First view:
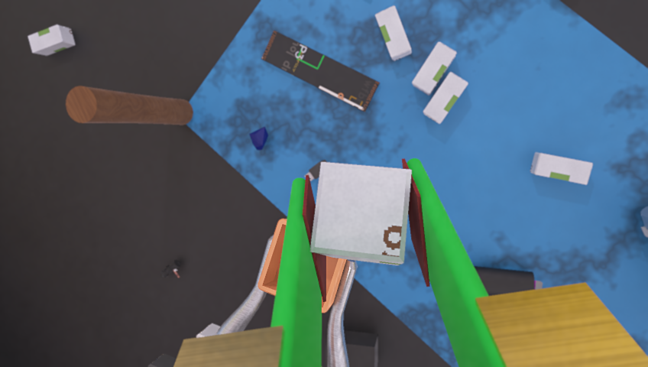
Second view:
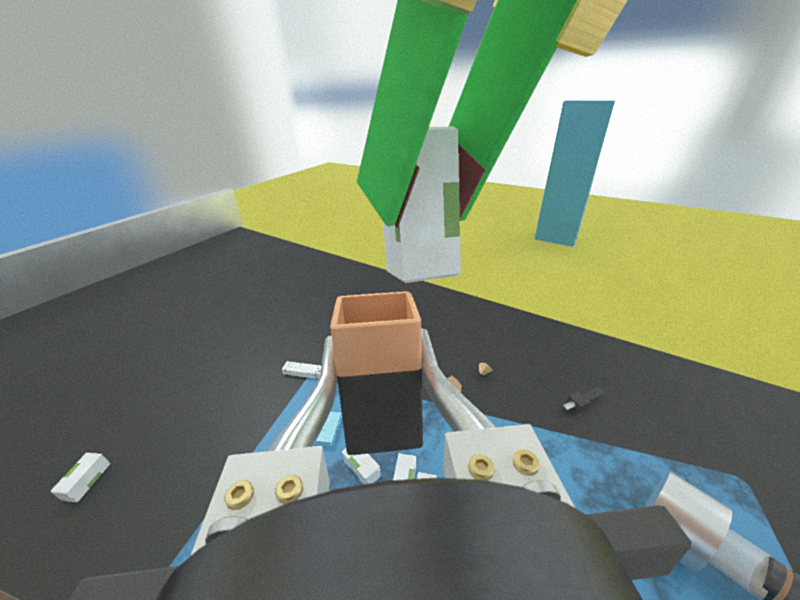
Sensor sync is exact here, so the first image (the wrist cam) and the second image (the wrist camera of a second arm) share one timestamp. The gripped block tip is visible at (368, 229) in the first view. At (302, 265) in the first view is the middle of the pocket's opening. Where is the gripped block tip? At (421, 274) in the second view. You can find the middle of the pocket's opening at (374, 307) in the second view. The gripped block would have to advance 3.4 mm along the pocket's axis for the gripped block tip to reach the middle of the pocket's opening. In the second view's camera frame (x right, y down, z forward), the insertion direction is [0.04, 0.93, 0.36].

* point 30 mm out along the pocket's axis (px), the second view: (366, 192)
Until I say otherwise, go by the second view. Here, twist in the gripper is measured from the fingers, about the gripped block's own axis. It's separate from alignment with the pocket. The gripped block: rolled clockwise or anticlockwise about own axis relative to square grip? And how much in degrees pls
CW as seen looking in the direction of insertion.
15.3 degrees clockwise
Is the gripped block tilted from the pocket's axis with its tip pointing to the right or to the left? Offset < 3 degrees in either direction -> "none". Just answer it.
none
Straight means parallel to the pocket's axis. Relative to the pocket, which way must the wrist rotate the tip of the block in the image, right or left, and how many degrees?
Left, 1.6 degrees
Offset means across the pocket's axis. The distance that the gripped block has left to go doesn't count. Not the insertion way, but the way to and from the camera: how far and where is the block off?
17.5 mm too far from the camera
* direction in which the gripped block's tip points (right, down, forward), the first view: [0.14, 0.20, 0.97]
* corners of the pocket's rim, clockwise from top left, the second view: (341, 297), (405, 292), (414, 318), (336, 324)
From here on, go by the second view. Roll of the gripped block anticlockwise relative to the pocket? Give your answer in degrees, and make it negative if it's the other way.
12.0
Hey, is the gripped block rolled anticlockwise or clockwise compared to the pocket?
anticlockwise
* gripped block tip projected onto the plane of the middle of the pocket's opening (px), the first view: (369, 229)
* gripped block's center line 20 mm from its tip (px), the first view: (365, 221)
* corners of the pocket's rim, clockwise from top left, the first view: (282, 223), (343, 244), (322, 307), (262, 285)
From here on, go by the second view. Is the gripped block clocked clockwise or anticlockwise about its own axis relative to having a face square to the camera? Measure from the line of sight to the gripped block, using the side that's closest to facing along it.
anticlockwise
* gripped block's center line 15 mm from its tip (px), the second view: (419, 226)
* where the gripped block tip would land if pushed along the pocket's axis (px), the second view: (422, 284)
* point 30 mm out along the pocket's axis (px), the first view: (276, 276)
